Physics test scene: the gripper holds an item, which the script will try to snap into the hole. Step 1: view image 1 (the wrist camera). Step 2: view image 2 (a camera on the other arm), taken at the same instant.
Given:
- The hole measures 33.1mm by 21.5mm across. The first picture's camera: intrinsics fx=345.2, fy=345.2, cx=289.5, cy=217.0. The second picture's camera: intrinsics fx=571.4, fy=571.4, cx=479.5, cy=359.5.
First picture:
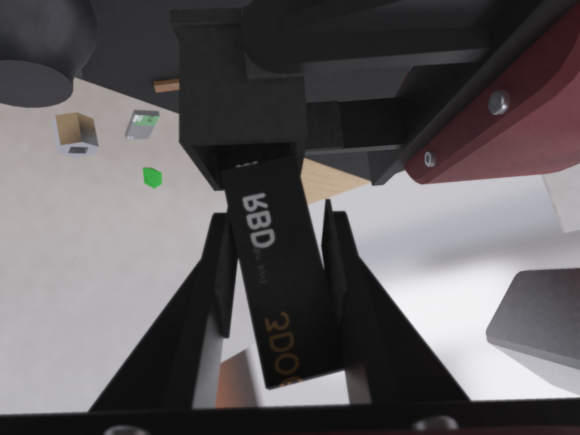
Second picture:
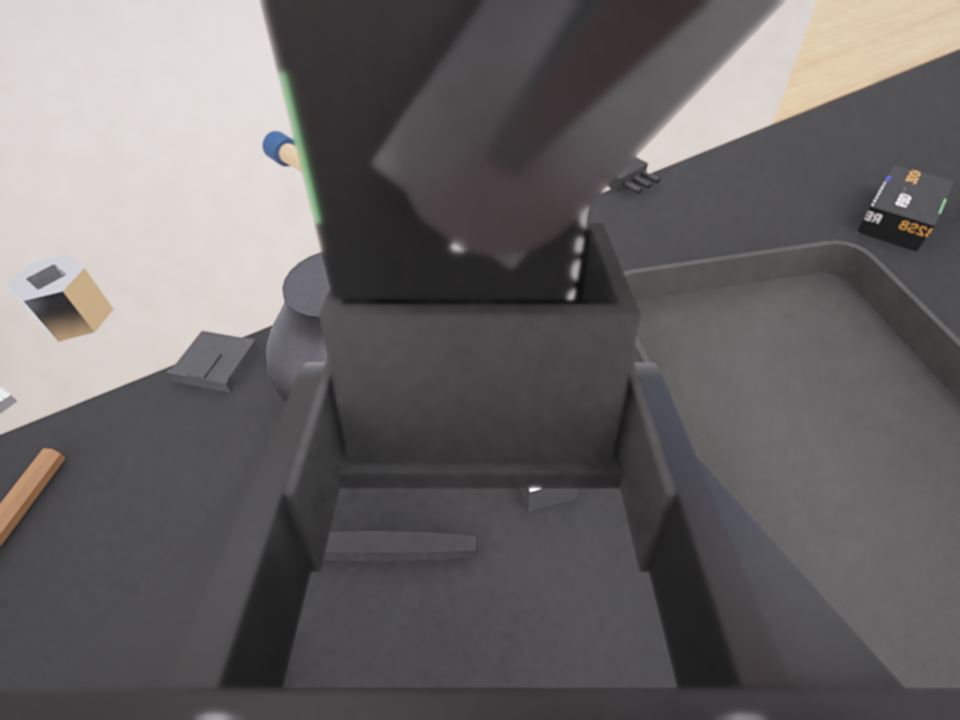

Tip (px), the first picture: (261, 179)
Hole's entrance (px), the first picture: (251, 169)
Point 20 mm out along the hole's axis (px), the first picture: (254, 249)
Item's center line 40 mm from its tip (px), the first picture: (297, 336)
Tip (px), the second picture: (455, 259)
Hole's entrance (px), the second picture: (479, 262)
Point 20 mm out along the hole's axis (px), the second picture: (479, 102)
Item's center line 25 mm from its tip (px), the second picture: (448, 50)
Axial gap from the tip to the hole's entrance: 0.002 m
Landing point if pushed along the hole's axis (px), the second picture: (455, 270)
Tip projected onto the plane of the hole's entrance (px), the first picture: (260, 173)

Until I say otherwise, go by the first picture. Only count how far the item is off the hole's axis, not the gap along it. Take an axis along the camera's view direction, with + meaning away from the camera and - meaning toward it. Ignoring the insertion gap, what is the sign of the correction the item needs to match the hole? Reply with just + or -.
-

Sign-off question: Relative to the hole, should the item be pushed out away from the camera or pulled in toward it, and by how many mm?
In toward the camera, 3 mm

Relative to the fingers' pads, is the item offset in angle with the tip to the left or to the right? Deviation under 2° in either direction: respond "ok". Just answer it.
Left

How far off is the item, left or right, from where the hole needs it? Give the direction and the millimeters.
2 mm right

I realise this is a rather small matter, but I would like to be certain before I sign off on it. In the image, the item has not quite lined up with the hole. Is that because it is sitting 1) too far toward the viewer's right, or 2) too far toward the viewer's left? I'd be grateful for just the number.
1

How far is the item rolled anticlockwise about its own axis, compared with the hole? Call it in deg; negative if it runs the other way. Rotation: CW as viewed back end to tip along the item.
0

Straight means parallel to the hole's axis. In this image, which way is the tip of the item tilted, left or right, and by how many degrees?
Left, 10 degrees

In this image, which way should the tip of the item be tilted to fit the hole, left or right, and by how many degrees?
Right, 10 degrees

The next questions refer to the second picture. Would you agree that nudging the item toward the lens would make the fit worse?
Yes
